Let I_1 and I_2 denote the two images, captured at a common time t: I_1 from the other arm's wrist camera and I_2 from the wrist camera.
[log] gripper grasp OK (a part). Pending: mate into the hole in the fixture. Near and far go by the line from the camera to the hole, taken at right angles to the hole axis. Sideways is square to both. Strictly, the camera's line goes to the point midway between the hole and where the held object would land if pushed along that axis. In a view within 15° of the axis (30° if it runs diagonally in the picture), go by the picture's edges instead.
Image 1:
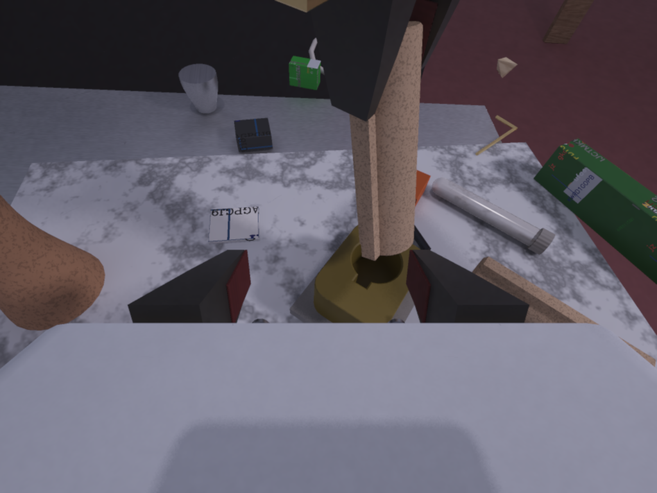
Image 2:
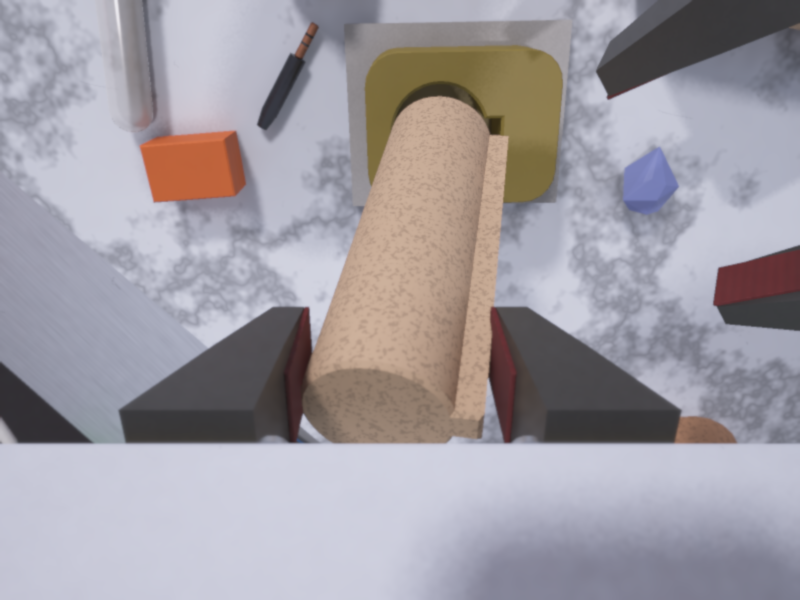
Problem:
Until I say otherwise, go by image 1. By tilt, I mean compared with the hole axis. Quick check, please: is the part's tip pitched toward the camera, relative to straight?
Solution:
Yes
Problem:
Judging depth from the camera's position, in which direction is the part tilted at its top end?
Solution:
Away from the camera's position
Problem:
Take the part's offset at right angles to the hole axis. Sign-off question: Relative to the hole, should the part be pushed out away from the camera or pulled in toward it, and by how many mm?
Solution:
In toward the camera, 0.8 mm
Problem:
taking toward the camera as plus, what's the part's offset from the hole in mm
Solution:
-0.8 mm
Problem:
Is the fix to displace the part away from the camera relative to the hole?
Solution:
No
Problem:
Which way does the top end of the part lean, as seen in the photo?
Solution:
Left
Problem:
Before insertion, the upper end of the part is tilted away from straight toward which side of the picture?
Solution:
Left
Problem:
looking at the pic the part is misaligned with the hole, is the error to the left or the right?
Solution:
to the right
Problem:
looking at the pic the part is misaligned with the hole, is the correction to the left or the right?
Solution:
to the left
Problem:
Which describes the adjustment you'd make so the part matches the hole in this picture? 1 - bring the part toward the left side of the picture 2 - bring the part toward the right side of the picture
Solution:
1
